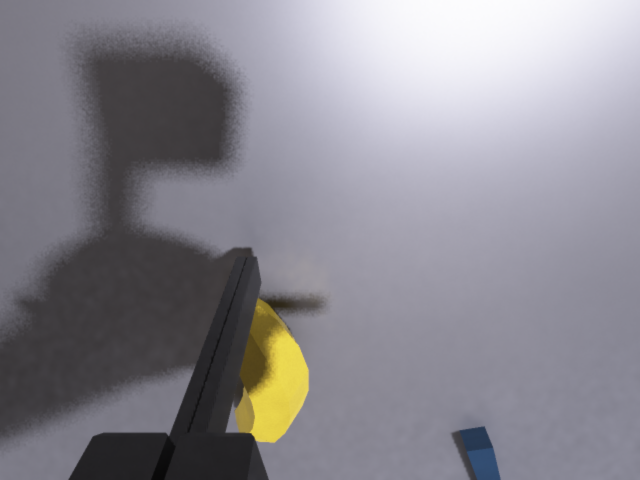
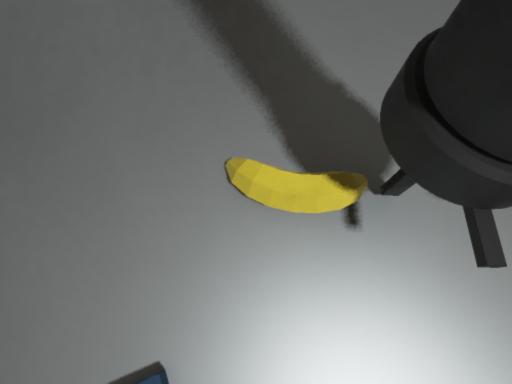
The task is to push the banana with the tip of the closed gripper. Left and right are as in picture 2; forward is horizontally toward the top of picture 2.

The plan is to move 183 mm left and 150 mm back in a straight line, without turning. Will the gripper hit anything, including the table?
Yes
